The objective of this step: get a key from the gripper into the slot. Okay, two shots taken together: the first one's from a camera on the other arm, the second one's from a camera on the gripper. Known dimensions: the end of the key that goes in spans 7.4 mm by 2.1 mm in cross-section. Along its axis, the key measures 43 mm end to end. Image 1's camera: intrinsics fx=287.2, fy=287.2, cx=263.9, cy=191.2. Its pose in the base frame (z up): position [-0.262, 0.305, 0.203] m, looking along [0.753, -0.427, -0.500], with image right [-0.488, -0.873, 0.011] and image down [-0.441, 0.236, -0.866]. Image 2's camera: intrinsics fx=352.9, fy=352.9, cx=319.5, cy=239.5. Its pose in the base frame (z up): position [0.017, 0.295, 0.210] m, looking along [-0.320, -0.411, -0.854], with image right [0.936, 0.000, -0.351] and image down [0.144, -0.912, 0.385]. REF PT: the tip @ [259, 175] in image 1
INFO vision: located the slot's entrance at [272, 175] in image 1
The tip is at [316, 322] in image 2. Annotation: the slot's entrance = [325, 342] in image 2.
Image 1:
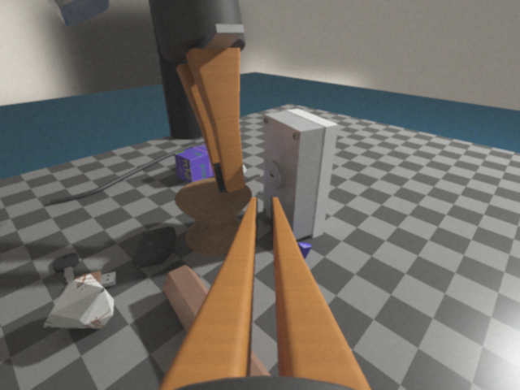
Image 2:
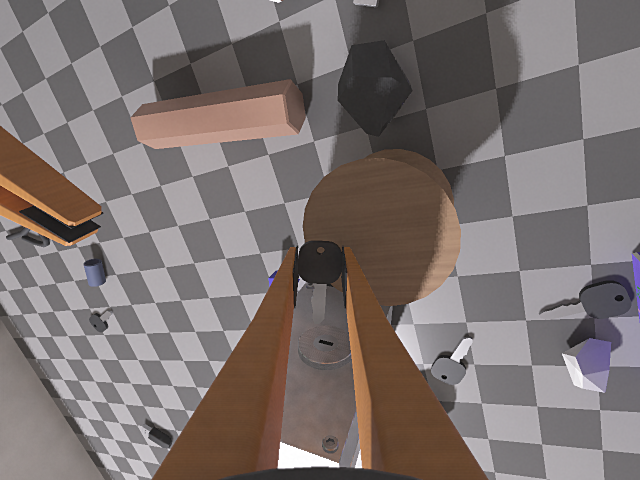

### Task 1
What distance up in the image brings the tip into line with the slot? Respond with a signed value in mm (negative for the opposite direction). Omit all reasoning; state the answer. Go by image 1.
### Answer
-3
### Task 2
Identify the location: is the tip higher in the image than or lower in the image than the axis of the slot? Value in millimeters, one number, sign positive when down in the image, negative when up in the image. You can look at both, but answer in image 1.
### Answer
-3
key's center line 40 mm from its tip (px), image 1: [222, 189]
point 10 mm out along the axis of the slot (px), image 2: [326, 327]
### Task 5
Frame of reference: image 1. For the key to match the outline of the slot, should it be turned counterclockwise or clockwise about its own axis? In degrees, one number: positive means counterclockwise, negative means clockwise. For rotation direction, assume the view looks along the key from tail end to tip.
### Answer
-20.6
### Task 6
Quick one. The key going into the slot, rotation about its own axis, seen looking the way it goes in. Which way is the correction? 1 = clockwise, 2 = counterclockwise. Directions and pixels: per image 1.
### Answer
1
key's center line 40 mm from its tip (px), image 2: [320, 248]
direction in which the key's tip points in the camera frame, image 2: [-0.05, 0.96, 0.29]
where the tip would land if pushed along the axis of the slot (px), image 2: [316, 348]
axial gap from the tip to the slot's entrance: 16 mm
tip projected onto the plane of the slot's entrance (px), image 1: [273, 171]
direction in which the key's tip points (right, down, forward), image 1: [0.87, -0.36, 0.35]
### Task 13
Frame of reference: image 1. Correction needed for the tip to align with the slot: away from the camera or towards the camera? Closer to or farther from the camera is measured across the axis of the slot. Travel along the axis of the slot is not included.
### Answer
away
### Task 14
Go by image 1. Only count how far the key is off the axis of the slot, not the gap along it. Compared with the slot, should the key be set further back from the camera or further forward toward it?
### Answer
Further back
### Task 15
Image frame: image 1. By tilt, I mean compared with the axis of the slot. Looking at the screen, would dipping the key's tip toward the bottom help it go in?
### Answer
Yes
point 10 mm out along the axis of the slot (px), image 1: [263, 177]
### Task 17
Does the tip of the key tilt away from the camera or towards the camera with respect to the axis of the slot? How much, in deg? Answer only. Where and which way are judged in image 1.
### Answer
towards, 4.2 degrees
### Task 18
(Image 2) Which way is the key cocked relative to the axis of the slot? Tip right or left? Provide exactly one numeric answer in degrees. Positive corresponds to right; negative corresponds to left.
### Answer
-2.9
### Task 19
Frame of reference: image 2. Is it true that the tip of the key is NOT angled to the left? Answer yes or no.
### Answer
no
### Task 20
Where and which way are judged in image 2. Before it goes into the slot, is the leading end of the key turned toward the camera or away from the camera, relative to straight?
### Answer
toward
